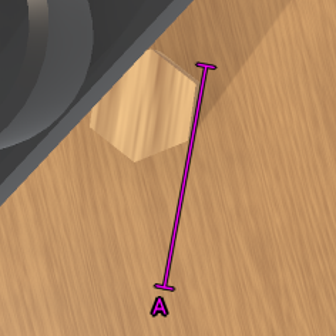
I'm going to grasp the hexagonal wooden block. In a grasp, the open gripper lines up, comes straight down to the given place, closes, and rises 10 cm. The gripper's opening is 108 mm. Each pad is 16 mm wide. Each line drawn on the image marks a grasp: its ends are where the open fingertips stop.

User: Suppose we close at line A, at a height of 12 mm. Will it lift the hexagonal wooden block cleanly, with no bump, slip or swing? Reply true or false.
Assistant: false
